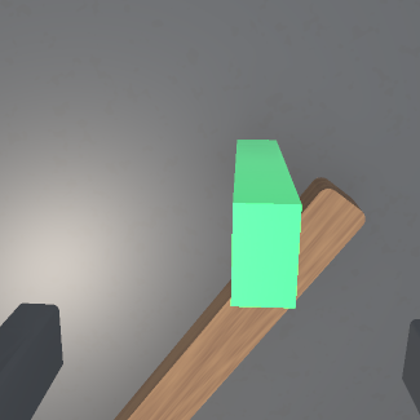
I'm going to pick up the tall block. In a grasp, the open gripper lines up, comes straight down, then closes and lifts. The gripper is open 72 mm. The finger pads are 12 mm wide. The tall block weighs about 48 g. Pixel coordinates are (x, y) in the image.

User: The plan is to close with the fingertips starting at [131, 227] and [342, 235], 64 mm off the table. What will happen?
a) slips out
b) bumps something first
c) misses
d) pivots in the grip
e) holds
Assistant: e
